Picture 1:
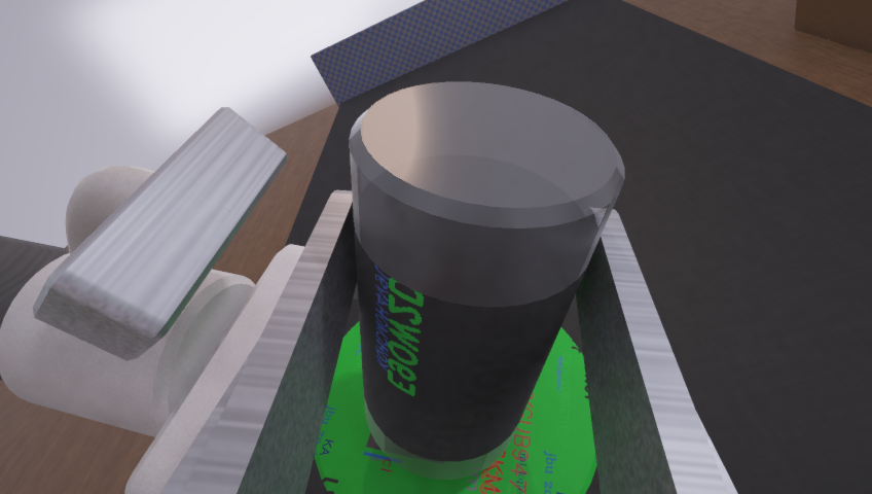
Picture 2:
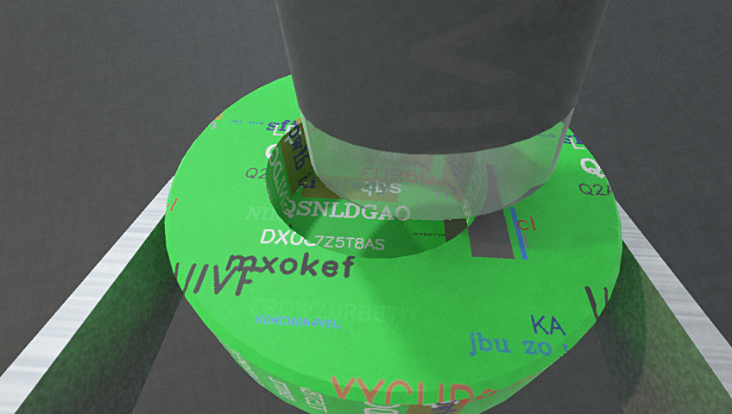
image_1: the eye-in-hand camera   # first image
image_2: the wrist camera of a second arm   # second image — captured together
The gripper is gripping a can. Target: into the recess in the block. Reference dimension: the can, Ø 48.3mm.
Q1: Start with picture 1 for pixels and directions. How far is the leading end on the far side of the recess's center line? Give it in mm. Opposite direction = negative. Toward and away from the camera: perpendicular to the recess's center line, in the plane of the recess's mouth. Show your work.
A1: Picture 1: leading end at [441, 401], recess at [454, 383]
Picture 2: leading end at [427, 145], recess at [376, 165]
Let g be the gap along the axis, d the offset away from picture 1's camera, and s the offset to the right in picture 1
s ≈ -4.9 mm
In picture 1 it looks -5.1 mm out along the axis: 0.45 g + 0.89 d + 0.03 s = -5.1
In picture 2 it looks 4.3 mm out along the axis: 0.73 g - 0.2 d + 0.65 s = 4.3
Solving: g = 7.7 mm, d = -9.4 mm
Final answer: -9.4
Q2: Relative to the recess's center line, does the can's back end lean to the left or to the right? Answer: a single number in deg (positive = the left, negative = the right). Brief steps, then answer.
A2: Leading end at [441, 401]
50 mm back along its center line: [459, 297]
If it were straight, that would be at [428, 308]
The difference has a component of 32.4 px to the right
At about 4.17 px/mm, that's 32.4 / 4.17 = 7.8 mm
Its back end leans asin(7.8 / 50) = 9° that way, so its leading end points to the left
Final answer: -9
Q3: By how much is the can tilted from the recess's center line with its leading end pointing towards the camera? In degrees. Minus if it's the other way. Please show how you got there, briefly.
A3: If it were straight, the can would be seen about 25° from end-on
It's seen about 29° from end-on
Its back end leans 29 - 25 = 4° further from the camera, so its leading end points nearer to the camera
Final answer: 4
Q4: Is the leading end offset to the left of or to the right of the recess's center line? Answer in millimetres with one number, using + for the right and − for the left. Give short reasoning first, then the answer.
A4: Leading end at [441, 401], recess at [454, 383]
Gap along the axis ≈ 7.7 mm
Pushed straight in, it lands at [442, 412]
Its miss has a component of 14.5 px to the left
Scale that way ≈ 2.95 px/mm
Offset = 14.5 / 2.95 = 4.9 mm
Final answer: -4.9
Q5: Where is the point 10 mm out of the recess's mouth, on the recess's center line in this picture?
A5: [452, 369]
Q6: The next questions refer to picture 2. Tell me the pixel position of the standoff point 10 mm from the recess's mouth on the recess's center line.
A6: [377, 129]
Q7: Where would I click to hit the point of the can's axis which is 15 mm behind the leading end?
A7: [430, 74]
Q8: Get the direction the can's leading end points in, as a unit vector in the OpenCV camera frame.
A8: [0.08, 0.74, 0.66]
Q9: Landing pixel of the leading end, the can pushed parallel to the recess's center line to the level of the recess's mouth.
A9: [423, 172]
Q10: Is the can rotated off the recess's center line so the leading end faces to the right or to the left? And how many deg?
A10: 6° right
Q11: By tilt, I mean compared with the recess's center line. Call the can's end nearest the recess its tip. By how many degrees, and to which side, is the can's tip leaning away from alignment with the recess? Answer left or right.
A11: 6 degrees, right
